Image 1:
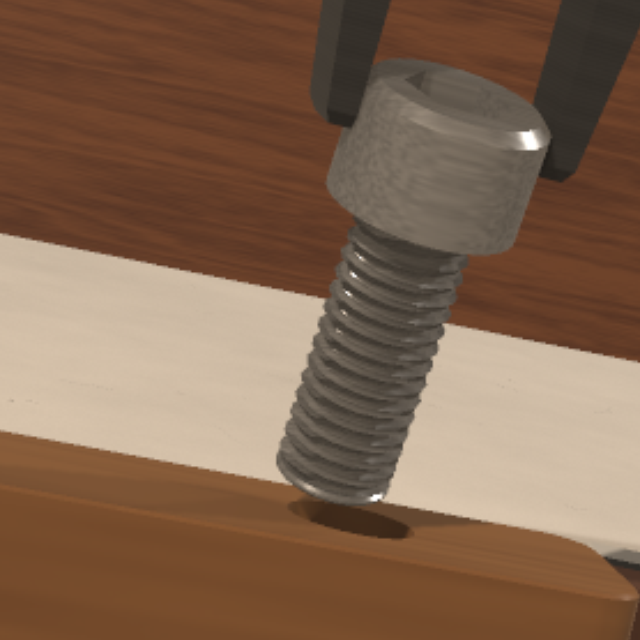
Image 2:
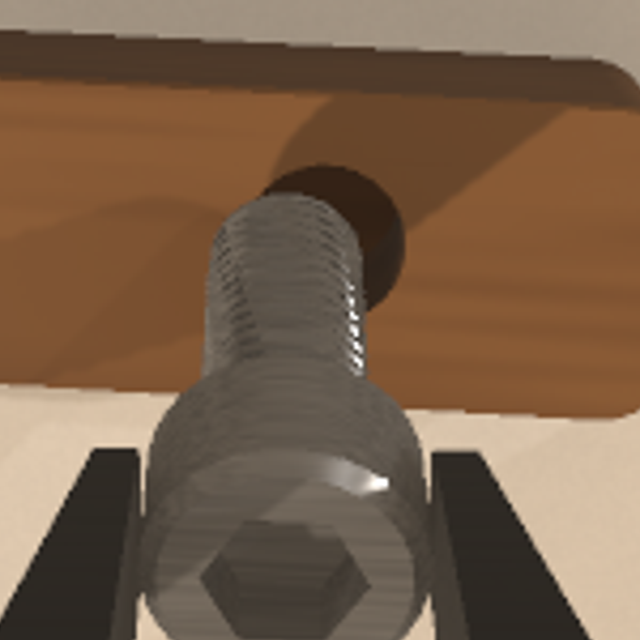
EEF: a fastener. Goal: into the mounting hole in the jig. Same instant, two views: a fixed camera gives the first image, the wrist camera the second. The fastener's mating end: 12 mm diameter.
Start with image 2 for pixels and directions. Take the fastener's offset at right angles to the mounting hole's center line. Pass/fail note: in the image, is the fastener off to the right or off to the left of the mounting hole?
Off to the left

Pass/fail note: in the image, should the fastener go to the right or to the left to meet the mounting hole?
To the right

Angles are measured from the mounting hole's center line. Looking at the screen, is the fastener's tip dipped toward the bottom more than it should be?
No
